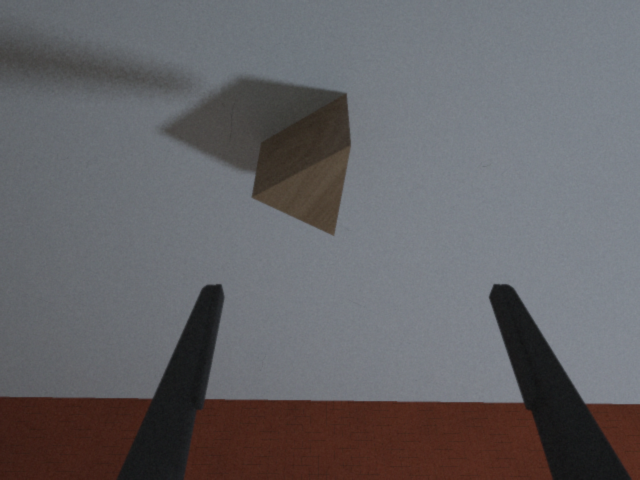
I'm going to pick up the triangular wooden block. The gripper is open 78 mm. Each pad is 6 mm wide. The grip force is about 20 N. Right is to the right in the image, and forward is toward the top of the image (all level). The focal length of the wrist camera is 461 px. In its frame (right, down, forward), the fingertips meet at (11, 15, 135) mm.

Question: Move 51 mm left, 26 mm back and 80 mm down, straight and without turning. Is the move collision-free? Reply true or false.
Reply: false

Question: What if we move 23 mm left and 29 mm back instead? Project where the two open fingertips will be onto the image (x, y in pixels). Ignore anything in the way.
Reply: (167, 345) and (399, 345)
